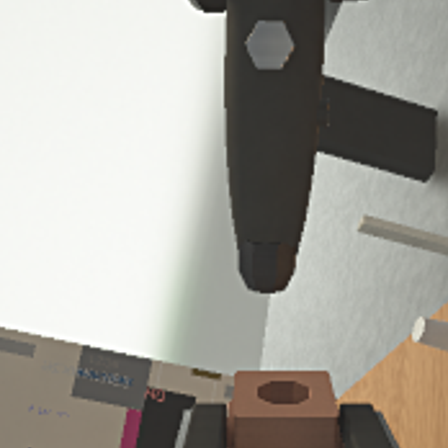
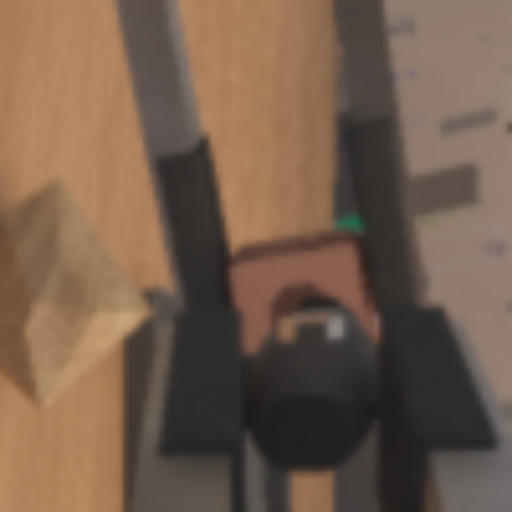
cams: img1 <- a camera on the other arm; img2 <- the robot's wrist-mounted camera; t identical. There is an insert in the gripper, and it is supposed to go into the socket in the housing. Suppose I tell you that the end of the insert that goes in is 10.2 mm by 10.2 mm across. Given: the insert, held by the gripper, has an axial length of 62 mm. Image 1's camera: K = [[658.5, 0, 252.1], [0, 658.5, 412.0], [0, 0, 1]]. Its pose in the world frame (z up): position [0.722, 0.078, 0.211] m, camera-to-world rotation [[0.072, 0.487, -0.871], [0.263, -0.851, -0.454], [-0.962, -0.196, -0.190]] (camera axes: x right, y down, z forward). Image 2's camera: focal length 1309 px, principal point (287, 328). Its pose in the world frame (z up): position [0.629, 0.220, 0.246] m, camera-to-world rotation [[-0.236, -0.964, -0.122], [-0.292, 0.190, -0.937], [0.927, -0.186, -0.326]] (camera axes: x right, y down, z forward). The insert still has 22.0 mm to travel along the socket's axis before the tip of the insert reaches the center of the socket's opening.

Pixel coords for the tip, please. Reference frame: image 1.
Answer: (266, 287)

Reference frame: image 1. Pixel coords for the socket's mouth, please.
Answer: (283, 392)

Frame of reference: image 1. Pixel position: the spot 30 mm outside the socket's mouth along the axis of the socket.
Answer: (287, 243)

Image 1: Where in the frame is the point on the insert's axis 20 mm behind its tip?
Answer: (270, 173)

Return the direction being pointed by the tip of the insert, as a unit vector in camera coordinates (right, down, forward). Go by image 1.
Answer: [-0.02, 0.89, 0.46]

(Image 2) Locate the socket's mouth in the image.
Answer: (302, 316)

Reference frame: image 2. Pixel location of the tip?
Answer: (323, 327)

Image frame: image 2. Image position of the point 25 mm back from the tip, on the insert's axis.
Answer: (317, 361)

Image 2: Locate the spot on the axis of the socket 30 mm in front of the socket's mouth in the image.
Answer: (296, 343)

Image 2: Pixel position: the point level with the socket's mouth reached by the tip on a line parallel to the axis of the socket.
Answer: (324, 309)

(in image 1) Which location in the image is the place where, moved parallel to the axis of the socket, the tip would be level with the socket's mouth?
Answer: (265, 393)

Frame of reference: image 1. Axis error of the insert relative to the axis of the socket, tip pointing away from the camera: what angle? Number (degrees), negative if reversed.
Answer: -2

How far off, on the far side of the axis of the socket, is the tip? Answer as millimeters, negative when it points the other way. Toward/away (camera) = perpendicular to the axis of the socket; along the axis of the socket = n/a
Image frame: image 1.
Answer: -0.7

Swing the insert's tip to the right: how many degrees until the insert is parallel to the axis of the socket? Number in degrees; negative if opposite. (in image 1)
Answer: +1

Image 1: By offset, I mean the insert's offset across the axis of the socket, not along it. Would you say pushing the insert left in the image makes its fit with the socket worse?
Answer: Yes

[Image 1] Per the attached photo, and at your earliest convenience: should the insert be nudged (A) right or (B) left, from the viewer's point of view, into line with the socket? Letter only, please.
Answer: A

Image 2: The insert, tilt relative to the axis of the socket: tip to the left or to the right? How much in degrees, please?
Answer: 1° right
